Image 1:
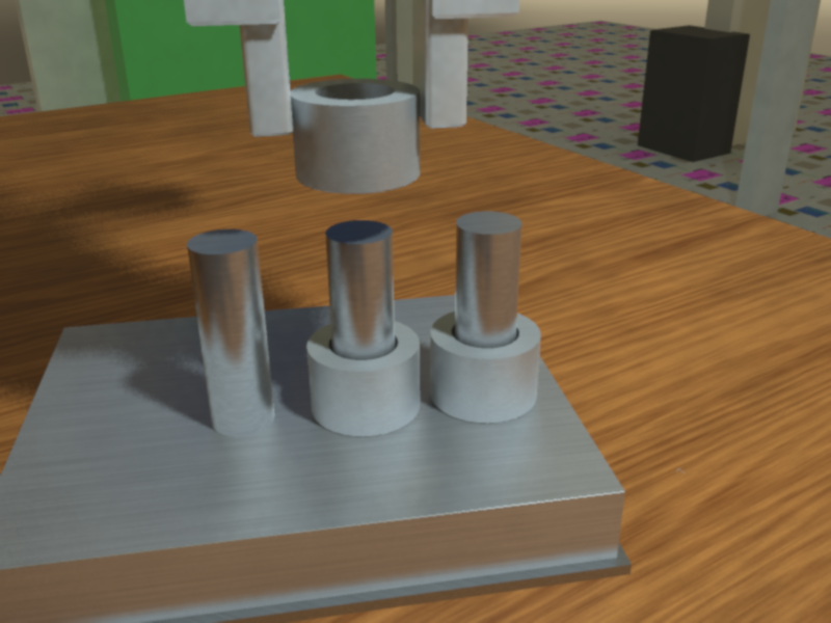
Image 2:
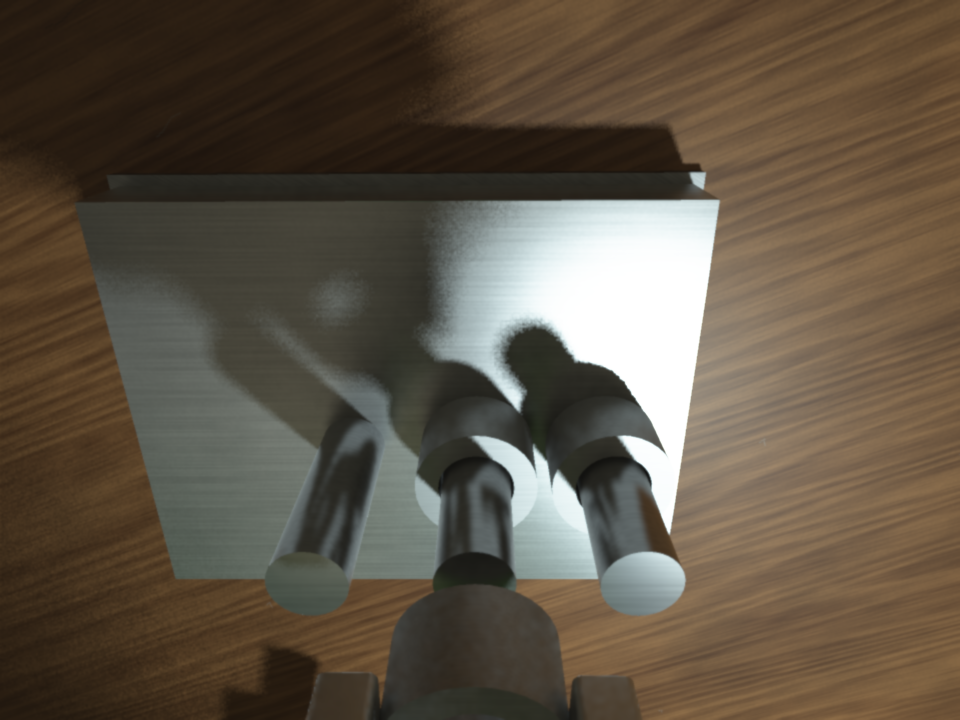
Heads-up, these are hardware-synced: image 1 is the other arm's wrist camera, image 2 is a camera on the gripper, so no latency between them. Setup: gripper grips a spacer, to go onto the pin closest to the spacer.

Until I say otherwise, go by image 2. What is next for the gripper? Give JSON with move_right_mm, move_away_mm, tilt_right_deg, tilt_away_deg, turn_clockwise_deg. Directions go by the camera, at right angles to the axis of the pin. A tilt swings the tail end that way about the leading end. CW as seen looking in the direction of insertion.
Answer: {"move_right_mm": -0.4, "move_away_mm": -0.2, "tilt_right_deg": 0, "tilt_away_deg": 0, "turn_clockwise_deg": 0}
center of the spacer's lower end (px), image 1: (358, 174)
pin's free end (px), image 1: (358, 231)
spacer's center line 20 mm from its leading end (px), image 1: (355, 96)
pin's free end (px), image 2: (474, 584)
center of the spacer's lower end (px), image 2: (475, 646)
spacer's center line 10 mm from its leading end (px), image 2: (474, 693)
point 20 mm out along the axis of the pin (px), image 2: (473, 664)
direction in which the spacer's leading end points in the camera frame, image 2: [0.00, -0.42, 0.91]
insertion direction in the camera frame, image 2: [0.01, -0.42, 0.91]
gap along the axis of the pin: 16 mm
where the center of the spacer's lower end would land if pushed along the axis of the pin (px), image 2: (476, 585)
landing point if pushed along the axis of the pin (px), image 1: (360, 231)

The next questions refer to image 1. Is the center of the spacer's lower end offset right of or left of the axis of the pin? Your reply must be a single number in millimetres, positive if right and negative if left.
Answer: 0

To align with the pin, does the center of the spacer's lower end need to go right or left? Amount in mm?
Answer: 0 mm
